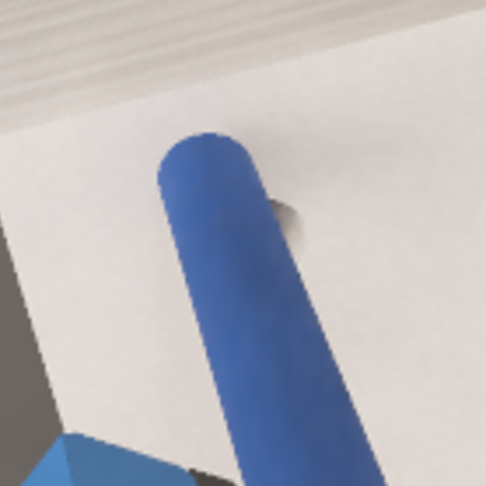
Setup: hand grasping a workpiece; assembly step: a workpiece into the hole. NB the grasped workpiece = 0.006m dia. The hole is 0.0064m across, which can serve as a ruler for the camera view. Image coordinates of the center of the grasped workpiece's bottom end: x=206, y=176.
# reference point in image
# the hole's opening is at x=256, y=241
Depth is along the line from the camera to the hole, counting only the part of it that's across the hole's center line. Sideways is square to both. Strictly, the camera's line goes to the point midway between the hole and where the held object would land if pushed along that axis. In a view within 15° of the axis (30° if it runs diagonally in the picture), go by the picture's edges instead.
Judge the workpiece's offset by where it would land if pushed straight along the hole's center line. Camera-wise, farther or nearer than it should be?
Nearer
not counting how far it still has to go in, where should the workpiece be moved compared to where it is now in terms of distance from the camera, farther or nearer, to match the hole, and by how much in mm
farther, 6 mm
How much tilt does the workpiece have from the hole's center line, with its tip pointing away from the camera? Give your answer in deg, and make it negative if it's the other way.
+5.6
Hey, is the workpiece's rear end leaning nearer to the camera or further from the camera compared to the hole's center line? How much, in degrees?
5.6 degrees nearer
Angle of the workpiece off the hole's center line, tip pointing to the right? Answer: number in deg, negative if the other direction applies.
+1.3
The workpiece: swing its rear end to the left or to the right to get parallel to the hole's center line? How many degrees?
1.3 degrees right
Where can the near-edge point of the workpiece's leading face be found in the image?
x=189, y=136
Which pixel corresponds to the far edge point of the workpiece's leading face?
x=222, y=215
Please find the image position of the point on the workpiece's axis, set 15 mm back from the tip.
x=247, y=295
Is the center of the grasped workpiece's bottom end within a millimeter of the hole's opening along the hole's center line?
Yes
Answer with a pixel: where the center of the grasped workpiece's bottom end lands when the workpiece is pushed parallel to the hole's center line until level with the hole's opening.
x=204, y=172
